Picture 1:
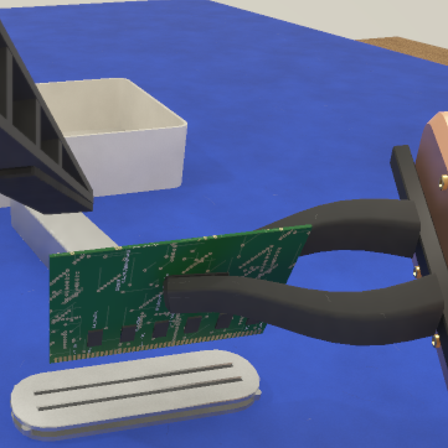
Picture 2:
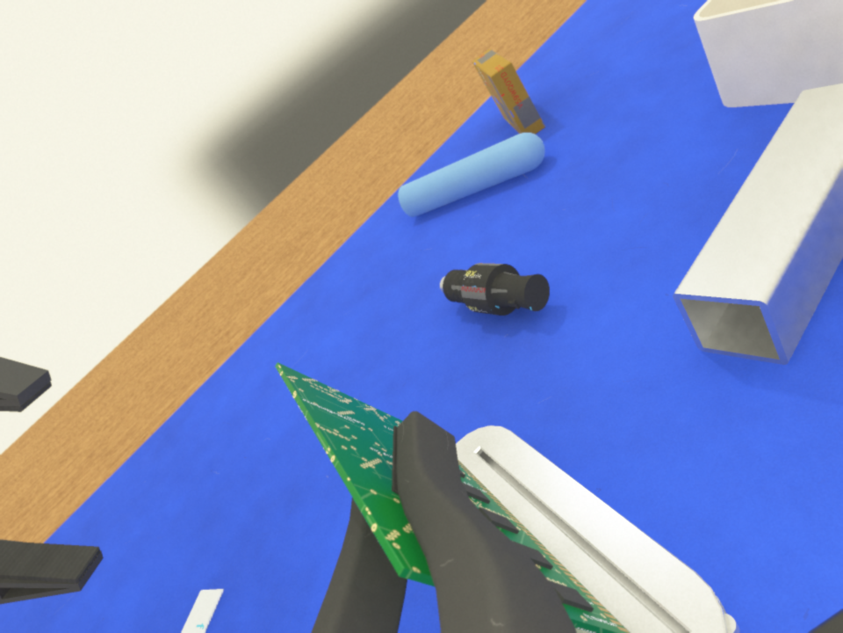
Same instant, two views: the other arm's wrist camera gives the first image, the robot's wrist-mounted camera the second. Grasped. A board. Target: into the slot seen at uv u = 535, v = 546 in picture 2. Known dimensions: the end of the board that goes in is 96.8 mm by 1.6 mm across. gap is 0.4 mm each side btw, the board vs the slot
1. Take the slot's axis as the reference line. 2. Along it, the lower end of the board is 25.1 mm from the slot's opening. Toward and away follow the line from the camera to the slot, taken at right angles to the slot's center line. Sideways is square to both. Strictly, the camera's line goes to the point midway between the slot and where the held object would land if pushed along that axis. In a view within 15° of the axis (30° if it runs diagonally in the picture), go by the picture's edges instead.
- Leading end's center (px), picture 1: x=158, y=347
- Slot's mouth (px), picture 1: x=143, y=393
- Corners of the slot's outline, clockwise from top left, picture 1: x=41, y=406, x=237, y=377, x=239, y=380, x=42, y=409
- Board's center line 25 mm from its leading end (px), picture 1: x=167, y=311
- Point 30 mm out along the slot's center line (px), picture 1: x=147, y=340
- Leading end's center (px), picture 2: x=508, y=514
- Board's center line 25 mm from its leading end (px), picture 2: x=445, y=487
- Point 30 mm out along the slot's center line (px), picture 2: x=488, y=496
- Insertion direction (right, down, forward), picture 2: [0.55, 0.67, 0.50]
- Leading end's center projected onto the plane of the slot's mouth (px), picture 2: x=547, y=555
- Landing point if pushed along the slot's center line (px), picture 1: x=154, y=390
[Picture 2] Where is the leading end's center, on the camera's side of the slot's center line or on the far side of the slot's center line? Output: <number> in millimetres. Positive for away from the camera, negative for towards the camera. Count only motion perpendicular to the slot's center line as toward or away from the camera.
-5.5
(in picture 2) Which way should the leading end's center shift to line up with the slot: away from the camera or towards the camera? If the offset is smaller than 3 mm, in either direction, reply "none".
Away
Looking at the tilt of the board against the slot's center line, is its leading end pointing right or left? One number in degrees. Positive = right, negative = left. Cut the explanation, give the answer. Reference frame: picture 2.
17
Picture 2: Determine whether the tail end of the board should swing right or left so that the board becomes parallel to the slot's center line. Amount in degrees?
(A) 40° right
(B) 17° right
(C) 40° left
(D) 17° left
B
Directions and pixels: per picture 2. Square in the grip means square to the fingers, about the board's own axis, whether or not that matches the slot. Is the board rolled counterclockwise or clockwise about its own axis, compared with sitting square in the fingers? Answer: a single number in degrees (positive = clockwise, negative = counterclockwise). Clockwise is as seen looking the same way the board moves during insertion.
-19
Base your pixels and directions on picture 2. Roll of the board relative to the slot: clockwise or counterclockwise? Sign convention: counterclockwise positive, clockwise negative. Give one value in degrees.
-1
